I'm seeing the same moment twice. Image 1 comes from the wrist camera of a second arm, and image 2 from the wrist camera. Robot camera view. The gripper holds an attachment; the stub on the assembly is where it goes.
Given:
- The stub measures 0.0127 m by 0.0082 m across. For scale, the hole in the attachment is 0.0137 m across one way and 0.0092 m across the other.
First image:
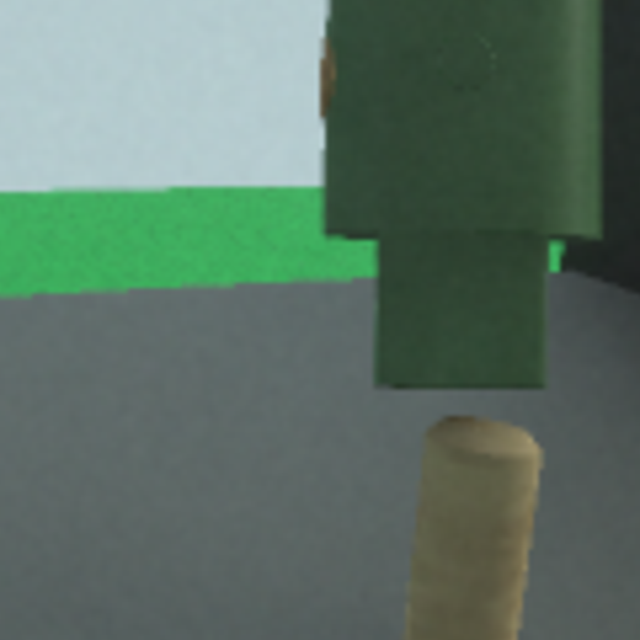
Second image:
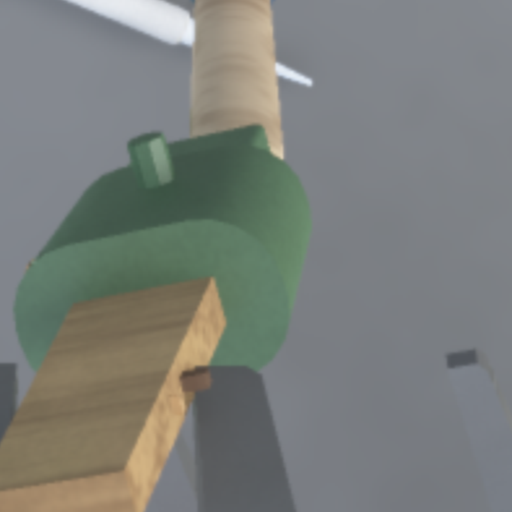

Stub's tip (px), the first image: (485, 425)
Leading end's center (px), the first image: (458, 387)
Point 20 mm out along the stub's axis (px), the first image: (507, 237)
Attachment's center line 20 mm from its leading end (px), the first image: (461, 195)
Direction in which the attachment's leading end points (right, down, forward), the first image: [-0.02, 1.00, 0.09]
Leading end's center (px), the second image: (211, 183)
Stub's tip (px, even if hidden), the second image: (236, 168)
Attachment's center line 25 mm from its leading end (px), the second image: (177, 254)
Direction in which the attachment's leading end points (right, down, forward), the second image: [0.20, -0.15, 0.97]
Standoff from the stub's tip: 4 mm
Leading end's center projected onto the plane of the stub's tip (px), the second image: (211, 169)
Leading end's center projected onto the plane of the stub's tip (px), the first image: (454, 419)
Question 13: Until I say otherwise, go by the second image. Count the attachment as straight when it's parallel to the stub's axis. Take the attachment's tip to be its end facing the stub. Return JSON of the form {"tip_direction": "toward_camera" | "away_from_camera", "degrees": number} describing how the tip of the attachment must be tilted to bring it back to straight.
{"tip_direction": "toward_camera", "degrees": 12}
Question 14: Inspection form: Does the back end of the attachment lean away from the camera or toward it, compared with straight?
The back end leans 12° toward the camera.
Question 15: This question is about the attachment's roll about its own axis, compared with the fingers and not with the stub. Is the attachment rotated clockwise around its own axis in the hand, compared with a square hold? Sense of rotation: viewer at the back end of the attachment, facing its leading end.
No
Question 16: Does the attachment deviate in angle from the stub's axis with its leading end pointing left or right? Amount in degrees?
8° right
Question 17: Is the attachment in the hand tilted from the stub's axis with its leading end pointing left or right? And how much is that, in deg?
8° right
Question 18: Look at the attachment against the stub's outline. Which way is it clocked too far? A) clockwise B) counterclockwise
B
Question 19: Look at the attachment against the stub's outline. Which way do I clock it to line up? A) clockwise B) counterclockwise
A
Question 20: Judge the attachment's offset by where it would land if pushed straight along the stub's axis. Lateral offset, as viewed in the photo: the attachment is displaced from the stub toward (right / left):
Left
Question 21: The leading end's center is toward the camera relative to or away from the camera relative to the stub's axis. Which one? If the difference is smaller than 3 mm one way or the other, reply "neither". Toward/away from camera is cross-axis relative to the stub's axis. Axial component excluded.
neither
